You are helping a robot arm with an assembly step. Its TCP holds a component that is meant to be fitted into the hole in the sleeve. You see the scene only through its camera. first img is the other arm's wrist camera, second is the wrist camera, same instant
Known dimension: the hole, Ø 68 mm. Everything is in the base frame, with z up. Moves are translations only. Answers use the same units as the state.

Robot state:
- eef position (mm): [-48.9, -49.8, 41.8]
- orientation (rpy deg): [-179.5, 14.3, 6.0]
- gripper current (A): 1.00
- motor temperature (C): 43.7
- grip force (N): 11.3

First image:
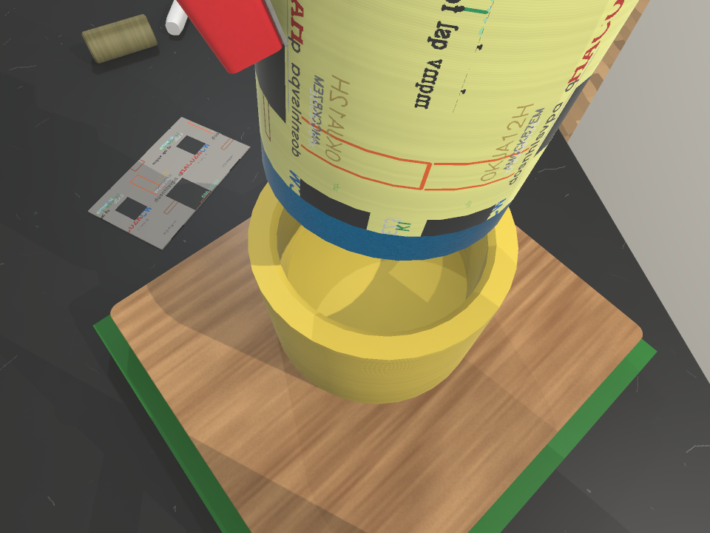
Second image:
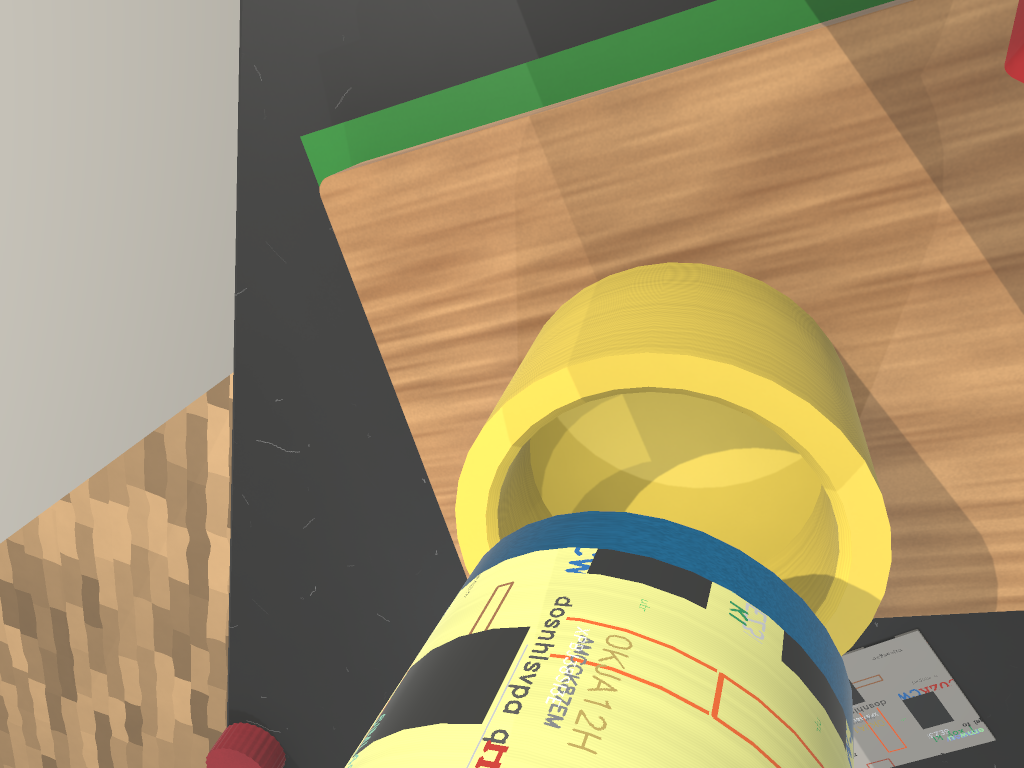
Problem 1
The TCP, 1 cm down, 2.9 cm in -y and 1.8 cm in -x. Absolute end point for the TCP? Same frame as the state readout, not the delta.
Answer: [-66.9, -78.8, 31.8]
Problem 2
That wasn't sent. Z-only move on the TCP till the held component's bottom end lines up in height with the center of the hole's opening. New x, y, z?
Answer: [-48.9, -49.8, 10.5]
